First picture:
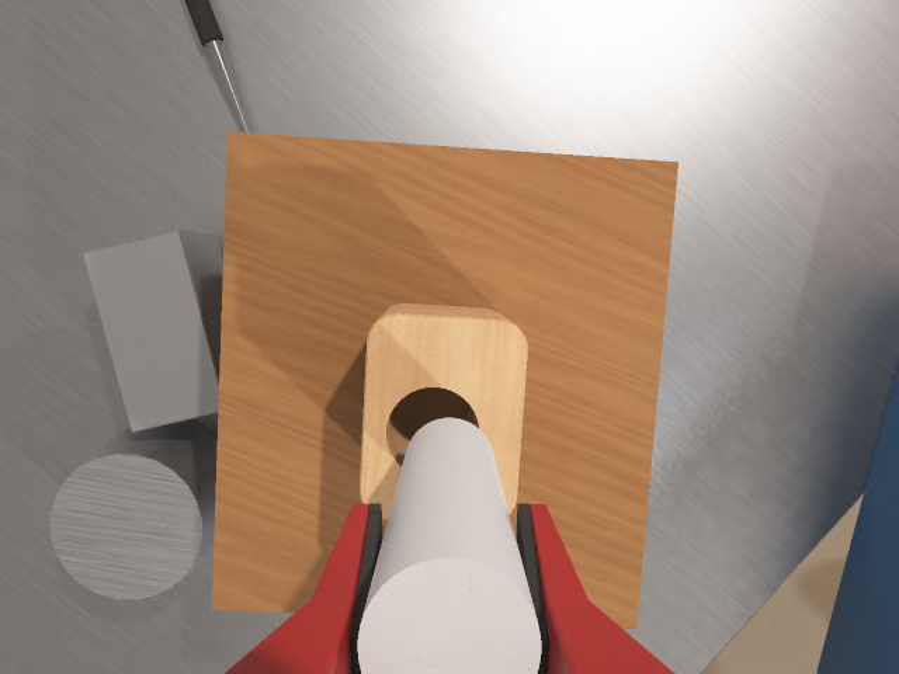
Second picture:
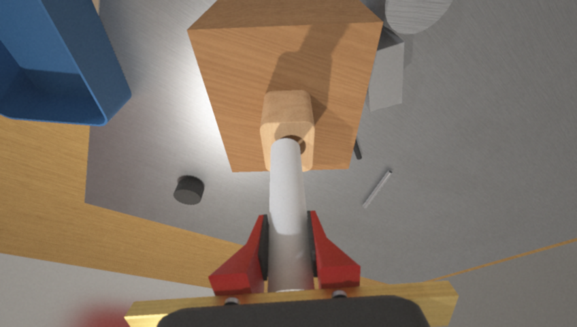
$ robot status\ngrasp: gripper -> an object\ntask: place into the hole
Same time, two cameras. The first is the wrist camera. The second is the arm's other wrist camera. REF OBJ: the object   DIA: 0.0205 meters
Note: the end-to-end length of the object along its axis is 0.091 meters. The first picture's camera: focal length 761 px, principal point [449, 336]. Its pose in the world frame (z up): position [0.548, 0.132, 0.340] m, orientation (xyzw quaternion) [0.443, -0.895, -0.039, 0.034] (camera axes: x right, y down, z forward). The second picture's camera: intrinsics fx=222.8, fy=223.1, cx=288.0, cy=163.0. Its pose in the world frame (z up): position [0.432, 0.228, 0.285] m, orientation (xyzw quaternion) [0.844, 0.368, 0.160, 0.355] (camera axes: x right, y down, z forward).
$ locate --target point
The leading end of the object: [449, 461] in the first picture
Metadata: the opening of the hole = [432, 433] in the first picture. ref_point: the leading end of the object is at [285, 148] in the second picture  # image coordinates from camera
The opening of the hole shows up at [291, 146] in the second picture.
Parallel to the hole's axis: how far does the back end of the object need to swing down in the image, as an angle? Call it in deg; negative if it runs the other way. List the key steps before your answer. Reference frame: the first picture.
Tip at [449, 461]
50 mm back along its center line: [449, 530]
If it were straight, that would be at [457, 540]
The difference has a component of 9.8 px up in the image
At about 5.89 px/mm, that's 9.8 / 5.89 = 1.7 mm
Its back end leans asin(1.7 / 50) = 2° that way, so its tip points down in the image
Final answer: 2
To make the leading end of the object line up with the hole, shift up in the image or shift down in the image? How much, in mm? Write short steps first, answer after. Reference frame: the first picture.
Tip at [449, 461], hole at [432, 433]
Gap along the axis ≈ 6.8 mm
Pushed straight in, it lands at [448, 453]
Its miss has a component of 20.4 px down in the image
Scale that way ≈ 4.11 px/mm
Offset = 20.4 / 4.11 = 5.0 mm
Final answer: up, 5.0 mm
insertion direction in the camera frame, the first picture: [-0.03, -0.10, 0.99]
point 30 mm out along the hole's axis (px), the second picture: [291, 177]
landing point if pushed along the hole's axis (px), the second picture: [285, 142]
